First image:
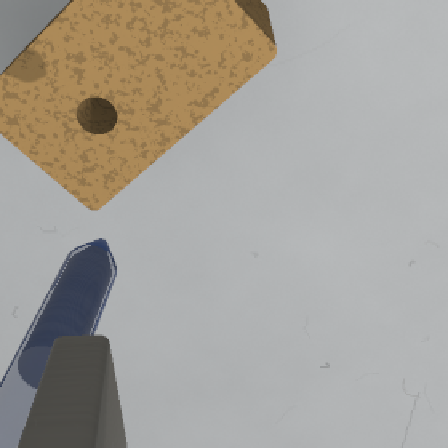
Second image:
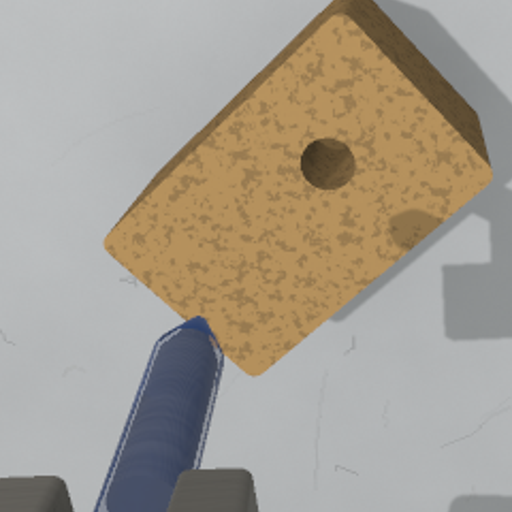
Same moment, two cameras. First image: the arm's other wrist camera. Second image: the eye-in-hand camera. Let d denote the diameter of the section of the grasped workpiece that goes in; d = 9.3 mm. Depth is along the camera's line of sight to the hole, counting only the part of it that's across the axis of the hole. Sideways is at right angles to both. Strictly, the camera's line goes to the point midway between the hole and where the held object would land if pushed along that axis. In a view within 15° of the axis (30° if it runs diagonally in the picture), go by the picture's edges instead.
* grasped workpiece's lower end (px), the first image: x=101, y=244
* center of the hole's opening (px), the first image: x=97, y=115
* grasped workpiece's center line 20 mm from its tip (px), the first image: x=73, y=307
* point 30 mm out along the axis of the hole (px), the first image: x=74, y=166
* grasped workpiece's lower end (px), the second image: x=198, y=323
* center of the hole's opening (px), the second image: x=327, y=164
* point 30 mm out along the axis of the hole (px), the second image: x=312, y=220
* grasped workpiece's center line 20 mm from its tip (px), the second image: x=171, y=415
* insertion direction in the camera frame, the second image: [0.03, -0.39, 0.92]
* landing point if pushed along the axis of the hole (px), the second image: x=268, y=170
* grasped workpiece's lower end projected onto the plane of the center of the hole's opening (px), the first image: x=141, y=111

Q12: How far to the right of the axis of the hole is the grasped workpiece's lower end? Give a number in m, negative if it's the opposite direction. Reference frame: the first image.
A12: 0.0108

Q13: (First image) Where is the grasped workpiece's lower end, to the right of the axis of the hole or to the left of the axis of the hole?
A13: right

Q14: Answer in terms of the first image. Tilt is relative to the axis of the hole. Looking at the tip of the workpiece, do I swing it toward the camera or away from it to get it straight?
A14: Toward

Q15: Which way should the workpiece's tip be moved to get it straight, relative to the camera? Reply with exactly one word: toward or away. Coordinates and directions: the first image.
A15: toward

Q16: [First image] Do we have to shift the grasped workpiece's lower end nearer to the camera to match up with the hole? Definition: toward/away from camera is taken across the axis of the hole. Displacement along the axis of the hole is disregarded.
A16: no

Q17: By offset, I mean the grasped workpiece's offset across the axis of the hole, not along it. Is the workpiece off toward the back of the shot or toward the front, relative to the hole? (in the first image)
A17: Toward the front

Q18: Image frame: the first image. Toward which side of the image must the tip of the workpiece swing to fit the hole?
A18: Left

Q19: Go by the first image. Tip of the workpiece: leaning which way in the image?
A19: Right

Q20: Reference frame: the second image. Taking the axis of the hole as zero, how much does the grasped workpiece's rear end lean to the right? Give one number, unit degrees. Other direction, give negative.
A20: 4.2

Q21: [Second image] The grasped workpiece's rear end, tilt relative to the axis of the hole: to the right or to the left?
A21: right
